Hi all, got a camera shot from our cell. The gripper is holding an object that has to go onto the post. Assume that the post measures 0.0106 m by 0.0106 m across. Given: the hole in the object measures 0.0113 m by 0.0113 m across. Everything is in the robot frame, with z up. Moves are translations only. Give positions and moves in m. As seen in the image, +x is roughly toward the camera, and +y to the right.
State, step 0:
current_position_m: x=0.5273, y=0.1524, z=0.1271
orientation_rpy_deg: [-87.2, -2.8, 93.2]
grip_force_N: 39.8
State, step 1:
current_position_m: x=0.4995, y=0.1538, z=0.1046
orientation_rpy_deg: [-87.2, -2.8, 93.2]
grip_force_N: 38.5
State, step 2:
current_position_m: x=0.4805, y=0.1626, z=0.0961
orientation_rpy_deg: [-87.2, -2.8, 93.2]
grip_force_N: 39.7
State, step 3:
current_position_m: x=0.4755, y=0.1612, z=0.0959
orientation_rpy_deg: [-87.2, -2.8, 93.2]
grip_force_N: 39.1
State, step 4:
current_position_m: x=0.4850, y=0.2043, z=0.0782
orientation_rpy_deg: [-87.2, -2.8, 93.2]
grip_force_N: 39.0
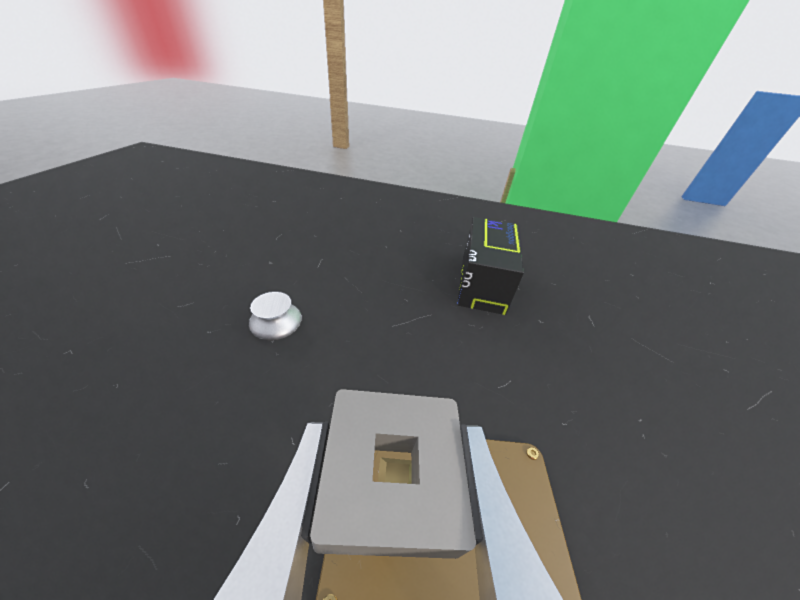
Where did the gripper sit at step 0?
x=0.5273, y=0.1524, z=0.1271
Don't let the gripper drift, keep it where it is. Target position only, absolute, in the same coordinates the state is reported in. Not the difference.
x=0.4850, y=0.2043, z=0.0782
